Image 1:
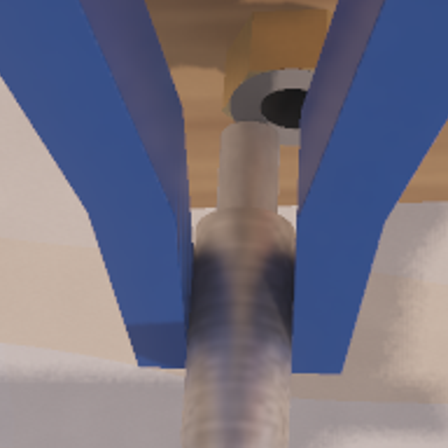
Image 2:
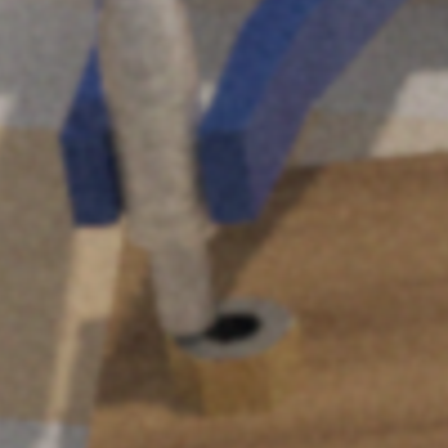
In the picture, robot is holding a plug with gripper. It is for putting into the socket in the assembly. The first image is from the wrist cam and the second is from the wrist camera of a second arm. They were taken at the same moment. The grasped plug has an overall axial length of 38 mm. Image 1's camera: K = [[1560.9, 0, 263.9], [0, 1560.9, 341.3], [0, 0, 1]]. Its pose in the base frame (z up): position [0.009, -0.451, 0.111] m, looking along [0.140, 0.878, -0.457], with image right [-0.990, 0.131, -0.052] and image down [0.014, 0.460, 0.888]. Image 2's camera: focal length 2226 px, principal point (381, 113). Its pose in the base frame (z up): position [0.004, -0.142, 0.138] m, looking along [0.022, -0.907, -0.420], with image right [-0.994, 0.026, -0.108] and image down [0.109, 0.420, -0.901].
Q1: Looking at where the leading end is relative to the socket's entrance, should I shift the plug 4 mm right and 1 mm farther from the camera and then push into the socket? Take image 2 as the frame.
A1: Yes. It's already straight, so go ahead.
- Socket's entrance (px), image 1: (294, 108)
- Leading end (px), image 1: (251, 131)
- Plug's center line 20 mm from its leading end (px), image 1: (240, 322)
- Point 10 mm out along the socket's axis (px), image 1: (289, 201)
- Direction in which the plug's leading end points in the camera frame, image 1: [0.04, -0.89, 0.46]
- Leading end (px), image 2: (189, 325)
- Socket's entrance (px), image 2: (232, 328)
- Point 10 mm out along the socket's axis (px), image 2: (218, 240)
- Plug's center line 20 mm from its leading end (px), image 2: (161, 145)
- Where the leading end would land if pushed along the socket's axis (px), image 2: (191, 338)
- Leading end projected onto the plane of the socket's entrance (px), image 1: (251, 117)
